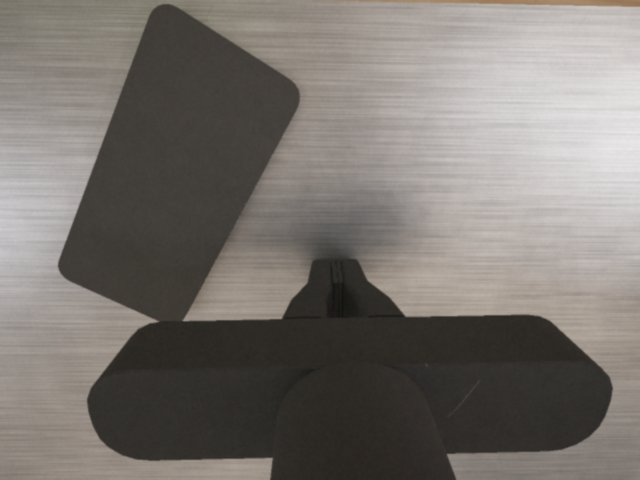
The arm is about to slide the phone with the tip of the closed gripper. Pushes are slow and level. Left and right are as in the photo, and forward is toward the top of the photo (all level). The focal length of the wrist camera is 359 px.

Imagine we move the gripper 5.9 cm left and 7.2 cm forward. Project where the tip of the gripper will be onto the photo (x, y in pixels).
[204, 135]

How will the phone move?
It slides, and turns counterclockwise by about 30° (seen from above).

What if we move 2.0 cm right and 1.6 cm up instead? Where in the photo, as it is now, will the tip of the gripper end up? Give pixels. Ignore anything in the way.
[379, 294]
